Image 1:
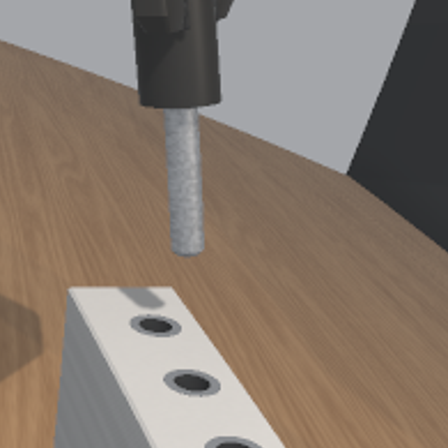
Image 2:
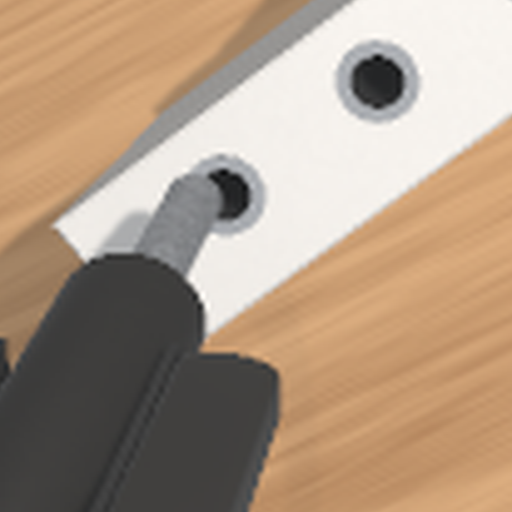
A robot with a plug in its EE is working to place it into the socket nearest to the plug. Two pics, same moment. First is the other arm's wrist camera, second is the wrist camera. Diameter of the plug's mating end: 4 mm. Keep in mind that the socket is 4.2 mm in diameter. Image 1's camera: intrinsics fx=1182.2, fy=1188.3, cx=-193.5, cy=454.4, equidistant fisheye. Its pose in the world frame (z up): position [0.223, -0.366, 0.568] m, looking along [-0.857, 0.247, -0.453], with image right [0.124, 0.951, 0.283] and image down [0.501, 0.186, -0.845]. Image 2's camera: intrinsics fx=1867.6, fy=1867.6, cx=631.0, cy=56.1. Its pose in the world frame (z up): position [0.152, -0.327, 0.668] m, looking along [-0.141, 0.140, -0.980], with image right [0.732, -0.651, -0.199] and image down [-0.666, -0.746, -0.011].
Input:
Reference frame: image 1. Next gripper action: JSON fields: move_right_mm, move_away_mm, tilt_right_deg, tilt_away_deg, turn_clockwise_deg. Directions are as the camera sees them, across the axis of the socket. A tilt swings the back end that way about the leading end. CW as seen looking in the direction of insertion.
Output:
{"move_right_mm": -2.9, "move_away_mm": 1.1, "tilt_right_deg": 9, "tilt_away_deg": -4, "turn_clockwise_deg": 0}
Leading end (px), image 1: x=187, y=253
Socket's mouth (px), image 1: x=155, y=325
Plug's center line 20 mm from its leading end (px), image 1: x=179, y=84
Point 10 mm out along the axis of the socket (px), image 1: x=164, y=249
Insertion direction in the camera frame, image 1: [0.02, 0.86, 0.51]
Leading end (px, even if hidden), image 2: x=196, y=194
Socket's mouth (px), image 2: x=224, y=195
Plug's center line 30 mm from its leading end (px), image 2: x=77, y=423
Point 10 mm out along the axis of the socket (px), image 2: x=196, y=234
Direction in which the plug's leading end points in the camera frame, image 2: [0.01, -0.37, 0.93]
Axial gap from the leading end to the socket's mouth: 10.2 mm
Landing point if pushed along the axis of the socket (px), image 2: x=225, y=157
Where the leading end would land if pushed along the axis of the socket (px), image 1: x=178, y=332

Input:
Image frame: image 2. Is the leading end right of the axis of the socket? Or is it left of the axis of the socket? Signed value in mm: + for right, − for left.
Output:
0.2
